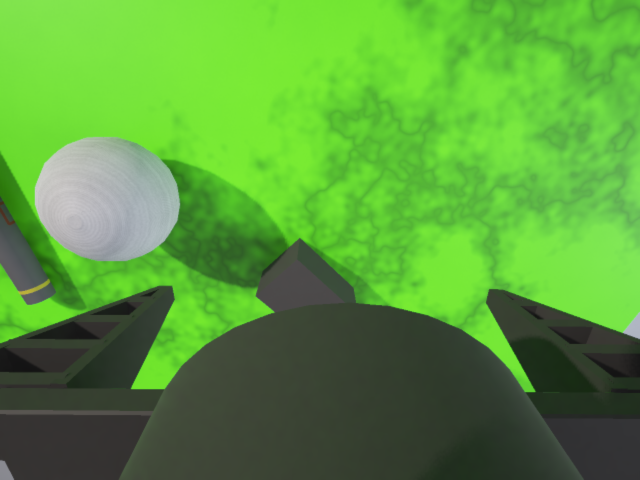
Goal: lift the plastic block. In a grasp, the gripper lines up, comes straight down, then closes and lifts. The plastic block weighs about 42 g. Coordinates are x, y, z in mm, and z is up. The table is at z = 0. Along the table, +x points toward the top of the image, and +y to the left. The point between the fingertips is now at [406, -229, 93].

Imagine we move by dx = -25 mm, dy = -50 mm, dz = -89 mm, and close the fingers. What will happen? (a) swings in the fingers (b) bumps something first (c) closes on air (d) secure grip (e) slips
b

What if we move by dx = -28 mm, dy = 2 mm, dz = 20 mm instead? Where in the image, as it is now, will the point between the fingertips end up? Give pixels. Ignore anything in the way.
[325, 402]

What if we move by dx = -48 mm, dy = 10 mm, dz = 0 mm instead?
[305, 398]

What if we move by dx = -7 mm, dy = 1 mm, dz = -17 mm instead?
[327, 285]

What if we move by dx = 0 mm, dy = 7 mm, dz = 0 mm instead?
[311, 294]

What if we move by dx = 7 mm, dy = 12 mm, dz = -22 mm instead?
[299, 249]

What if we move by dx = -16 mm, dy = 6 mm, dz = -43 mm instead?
[315, 273]
